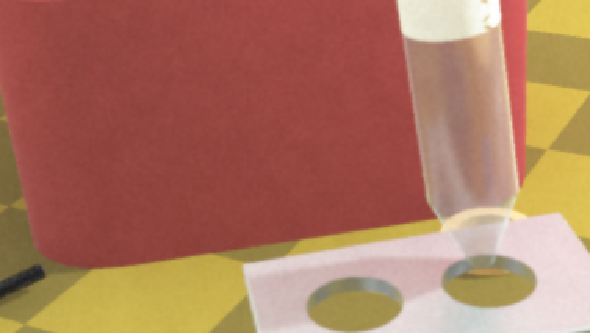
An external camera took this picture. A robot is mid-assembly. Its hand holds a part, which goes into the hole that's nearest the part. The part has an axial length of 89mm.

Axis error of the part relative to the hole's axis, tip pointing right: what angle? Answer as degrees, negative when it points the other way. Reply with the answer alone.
6
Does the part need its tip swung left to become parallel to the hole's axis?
yes
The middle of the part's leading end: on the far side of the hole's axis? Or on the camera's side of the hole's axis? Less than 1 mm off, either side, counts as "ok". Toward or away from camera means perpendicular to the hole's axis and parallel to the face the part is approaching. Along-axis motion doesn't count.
far side
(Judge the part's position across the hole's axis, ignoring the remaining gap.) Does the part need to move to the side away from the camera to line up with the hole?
No
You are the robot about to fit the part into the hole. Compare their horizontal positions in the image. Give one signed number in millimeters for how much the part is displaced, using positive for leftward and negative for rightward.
+1.2 mm
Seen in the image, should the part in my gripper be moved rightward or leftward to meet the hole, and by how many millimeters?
Rightward, 1.2 mm
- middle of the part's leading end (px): [481, 263]
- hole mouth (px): [489, 280]
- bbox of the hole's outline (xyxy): [441, 254, 537, 308]
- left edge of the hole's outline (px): [441, 280]
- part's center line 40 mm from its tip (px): [454, 47]
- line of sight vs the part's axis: 58 deg
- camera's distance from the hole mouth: 20.3 cm
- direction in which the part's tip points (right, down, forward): [0.14, 0.89, 0.44]
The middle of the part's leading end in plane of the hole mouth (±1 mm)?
yes
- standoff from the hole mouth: 0.3 mm
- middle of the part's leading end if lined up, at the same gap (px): [489, 278]
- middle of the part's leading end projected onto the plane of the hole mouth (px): [481, 264]
